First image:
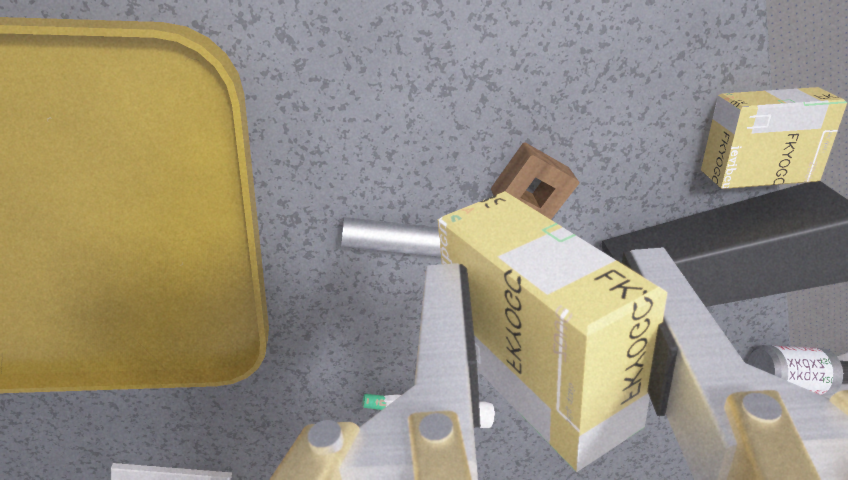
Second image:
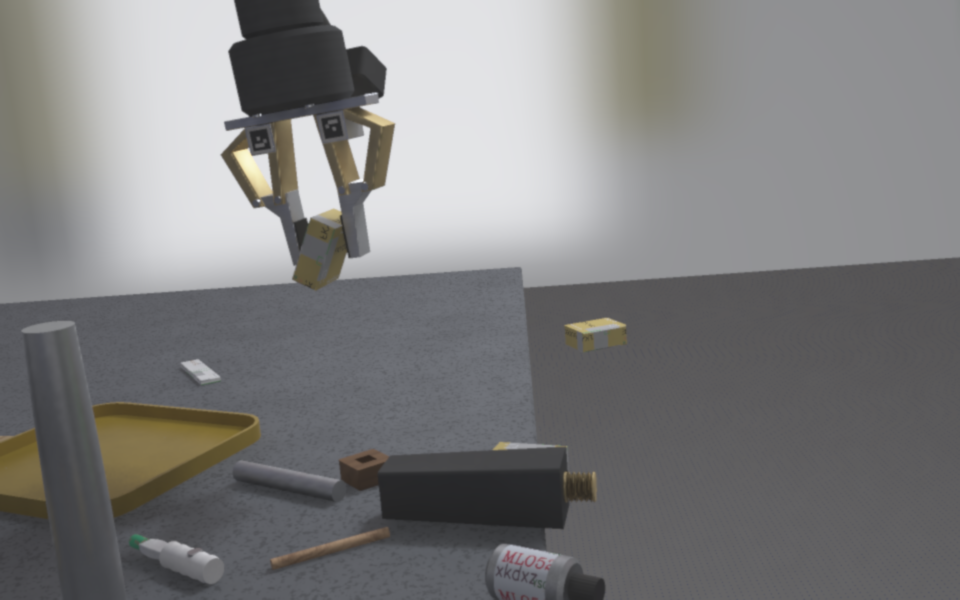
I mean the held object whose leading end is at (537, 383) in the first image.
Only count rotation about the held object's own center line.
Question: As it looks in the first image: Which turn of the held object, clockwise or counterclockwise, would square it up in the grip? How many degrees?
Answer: 31° clockwise

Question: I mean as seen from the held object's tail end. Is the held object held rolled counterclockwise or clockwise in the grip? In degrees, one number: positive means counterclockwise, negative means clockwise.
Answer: 31
